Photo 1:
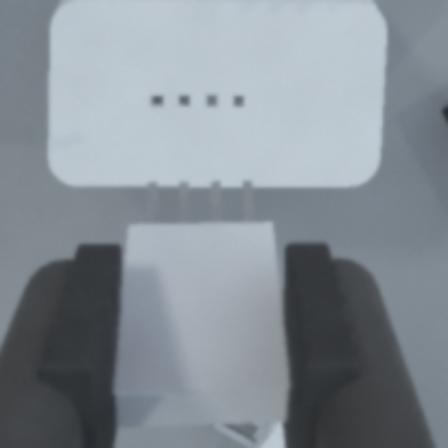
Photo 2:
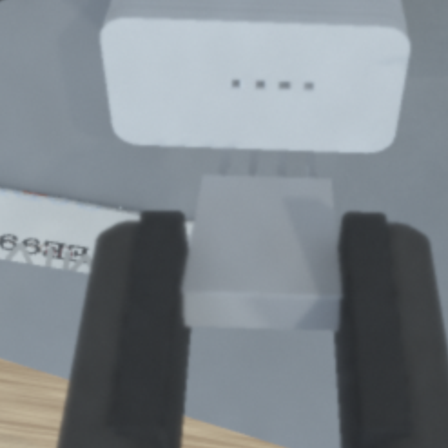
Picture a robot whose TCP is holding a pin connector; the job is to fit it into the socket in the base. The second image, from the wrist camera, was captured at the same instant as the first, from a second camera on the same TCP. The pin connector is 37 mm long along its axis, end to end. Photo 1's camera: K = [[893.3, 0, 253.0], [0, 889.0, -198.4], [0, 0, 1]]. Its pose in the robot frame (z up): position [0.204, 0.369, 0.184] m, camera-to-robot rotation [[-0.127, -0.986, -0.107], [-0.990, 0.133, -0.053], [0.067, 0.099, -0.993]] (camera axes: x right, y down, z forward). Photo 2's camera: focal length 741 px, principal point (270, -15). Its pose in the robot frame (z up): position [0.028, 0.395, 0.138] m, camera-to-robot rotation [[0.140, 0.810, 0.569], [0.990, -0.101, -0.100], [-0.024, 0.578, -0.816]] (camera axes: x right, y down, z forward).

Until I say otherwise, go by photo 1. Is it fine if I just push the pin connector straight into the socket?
Not yet. Swing the pin connector's back end 14° nearer to the camera, pivoting on its tip. Shift the pin connector 4 mm nearer to the camera. Then guide it straight in.
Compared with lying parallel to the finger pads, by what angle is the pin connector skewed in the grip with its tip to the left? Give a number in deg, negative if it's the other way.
1
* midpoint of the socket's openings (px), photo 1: (198, 101)
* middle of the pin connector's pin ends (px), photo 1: (200, 185)
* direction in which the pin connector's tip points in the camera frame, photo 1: [-0.06, -0.34, 0.94]
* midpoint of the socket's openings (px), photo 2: (272, 85)
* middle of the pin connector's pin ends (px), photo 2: (268, 154)
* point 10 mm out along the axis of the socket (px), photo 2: (271, 120)
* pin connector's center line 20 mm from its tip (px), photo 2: (265, 228)
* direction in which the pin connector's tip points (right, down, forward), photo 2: [0.02, -0.36, 0.93]
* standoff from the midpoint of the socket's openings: 22 mm
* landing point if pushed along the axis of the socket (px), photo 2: (271, 71)
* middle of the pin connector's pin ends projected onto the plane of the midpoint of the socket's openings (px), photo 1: (199, 122)
